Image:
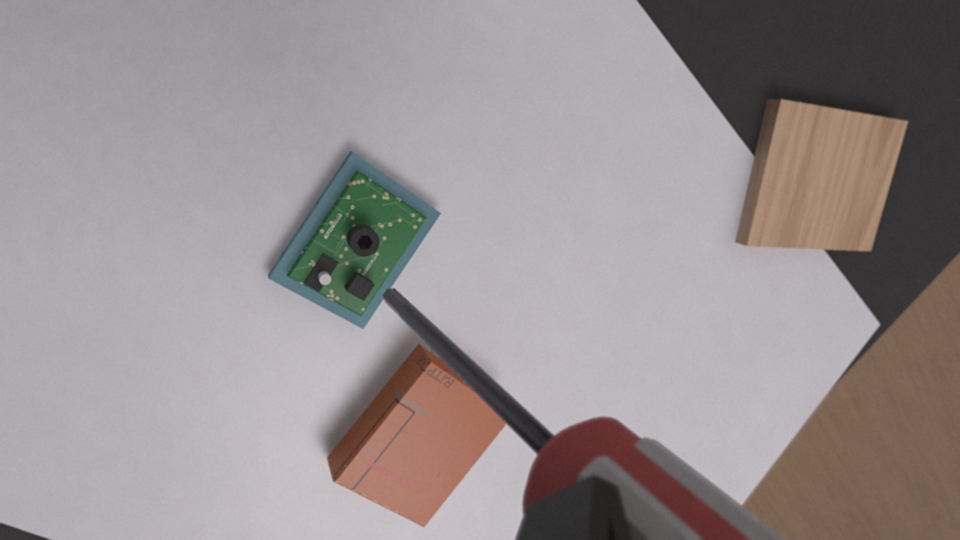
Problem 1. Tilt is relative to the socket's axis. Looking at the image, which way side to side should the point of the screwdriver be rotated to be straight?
Right

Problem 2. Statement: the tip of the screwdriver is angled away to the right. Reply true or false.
false

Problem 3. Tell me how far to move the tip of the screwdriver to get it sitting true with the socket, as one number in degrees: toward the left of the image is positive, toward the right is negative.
-10°

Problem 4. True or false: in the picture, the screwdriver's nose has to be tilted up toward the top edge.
False

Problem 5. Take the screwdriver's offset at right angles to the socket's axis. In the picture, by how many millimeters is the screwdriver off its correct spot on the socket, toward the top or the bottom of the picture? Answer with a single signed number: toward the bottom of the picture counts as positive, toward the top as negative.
+3.3 mm

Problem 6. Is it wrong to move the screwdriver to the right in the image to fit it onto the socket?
No

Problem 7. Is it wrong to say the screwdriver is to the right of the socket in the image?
Yes
